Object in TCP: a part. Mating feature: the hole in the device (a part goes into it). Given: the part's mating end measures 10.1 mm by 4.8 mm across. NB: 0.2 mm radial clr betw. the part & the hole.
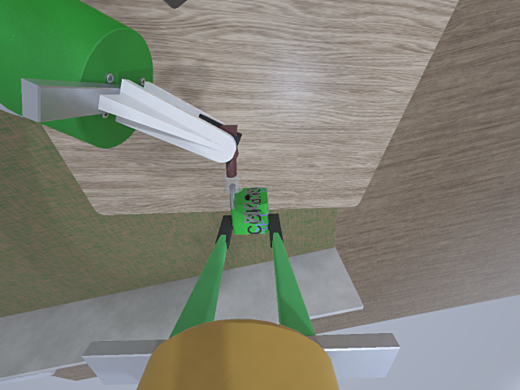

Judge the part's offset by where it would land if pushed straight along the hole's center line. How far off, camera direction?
16.7 mm too close to the camera.
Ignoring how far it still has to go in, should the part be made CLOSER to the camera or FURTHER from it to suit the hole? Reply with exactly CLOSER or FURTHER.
FURTHER
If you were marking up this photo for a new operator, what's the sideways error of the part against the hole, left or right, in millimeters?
Left, 12.4 mm
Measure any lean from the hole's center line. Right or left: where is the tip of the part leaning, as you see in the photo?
left
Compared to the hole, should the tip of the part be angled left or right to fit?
Right.
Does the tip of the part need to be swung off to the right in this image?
Yes.
